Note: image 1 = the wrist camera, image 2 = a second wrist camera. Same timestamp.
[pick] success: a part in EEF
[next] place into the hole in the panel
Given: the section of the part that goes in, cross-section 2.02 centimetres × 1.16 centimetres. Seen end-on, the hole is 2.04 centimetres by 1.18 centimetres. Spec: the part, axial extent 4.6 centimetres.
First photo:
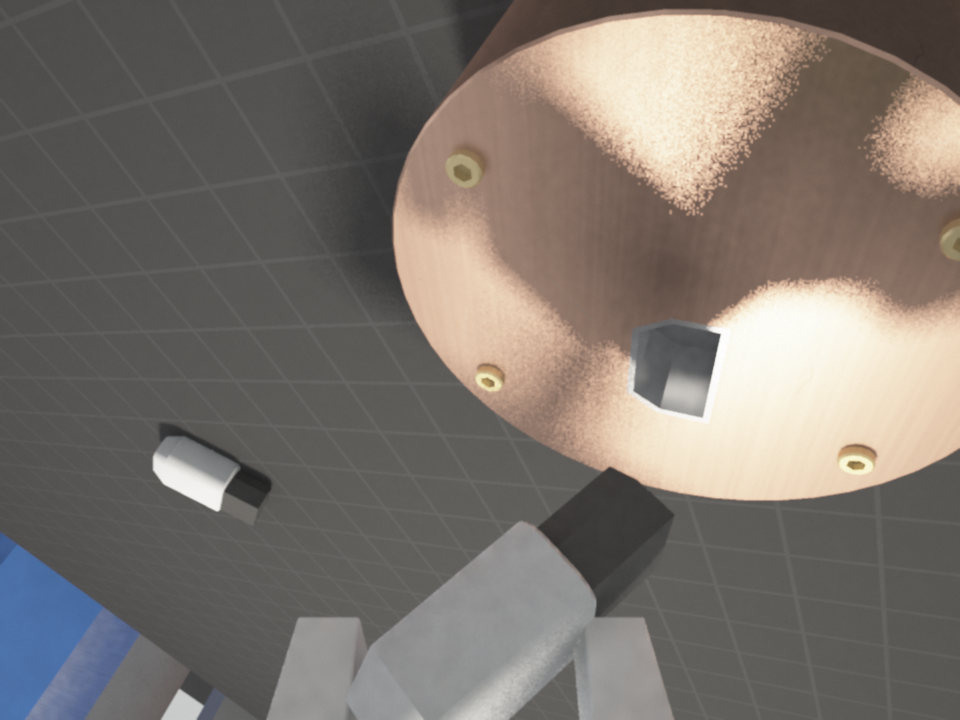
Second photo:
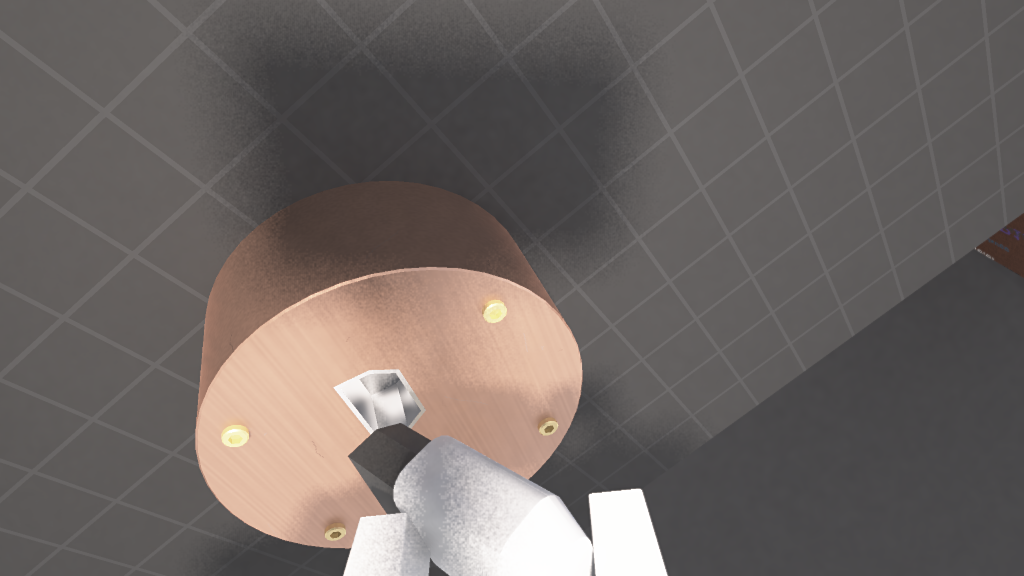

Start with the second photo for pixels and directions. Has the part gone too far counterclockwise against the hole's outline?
No
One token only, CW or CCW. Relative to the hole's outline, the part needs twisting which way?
CCW
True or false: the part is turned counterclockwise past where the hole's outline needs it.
False
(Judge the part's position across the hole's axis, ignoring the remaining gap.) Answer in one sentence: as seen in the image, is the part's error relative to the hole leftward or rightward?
Its error is leftward.
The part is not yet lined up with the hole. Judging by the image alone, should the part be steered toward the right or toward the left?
Toward the right
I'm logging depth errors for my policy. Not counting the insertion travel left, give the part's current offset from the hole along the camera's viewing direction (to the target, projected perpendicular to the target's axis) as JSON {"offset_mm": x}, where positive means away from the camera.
{"offset_mm": -6.1}
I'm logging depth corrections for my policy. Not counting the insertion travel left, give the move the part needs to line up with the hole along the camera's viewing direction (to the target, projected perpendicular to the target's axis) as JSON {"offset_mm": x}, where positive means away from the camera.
{"offset_mm": 6.1}
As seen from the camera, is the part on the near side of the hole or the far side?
near
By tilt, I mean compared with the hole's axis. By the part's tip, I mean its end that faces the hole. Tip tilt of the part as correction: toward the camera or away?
As correction, the tip should be tilted 14° toward the camera.
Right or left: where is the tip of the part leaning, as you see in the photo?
left
